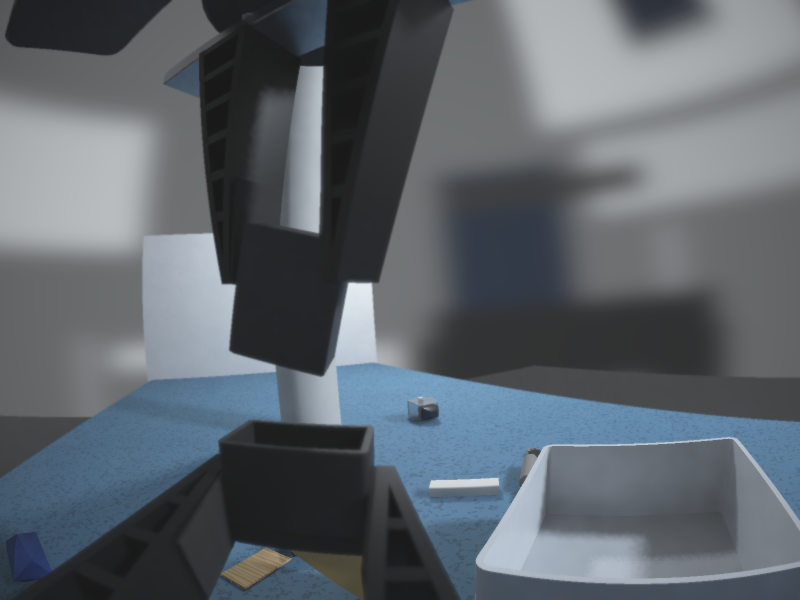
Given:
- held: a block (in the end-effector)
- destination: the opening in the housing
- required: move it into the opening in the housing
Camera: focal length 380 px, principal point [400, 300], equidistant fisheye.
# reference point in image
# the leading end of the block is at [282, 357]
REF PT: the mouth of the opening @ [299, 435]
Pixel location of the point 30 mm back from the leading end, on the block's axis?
[301, 242]

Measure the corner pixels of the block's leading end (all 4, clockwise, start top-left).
[232, 353], [251, 339], [330, 359], [320, 376]

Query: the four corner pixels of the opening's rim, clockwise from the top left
[225, 440], [253, 421], [367, 427], [360, 450]

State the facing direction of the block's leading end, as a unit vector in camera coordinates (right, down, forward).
[-0.22, 0.96, 0.20]

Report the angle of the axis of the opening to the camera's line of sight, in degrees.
73 deg

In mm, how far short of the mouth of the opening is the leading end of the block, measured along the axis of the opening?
14.1 mm

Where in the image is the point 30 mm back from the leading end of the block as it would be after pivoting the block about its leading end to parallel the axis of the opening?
[284, 242]

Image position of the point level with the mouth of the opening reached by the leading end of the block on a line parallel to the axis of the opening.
[284, 410]

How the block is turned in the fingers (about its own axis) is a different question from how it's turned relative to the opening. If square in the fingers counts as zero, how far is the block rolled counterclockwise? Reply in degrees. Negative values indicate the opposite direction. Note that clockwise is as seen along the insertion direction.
25

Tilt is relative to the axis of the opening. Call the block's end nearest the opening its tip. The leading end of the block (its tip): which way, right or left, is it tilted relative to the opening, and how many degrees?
Left, 8°

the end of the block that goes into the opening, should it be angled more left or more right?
right

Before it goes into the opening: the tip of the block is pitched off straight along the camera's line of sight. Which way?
Away from the lens

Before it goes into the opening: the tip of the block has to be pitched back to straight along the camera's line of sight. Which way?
Toward the lens

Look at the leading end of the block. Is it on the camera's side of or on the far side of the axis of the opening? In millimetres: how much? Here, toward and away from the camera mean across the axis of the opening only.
Far side, 22.6 mm

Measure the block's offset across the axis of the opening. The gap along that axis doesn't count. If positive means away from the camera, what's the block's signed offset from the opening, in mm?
+22.6 mm

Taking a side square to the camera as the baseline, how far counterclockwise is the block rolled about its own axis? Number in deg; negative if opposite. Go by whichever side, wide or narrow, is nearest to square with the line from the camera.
-16

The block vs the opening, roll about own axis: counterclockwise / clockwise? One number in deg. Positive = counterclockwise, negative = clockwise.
0

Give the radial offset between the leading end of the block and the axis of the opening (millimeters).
22.8 mm
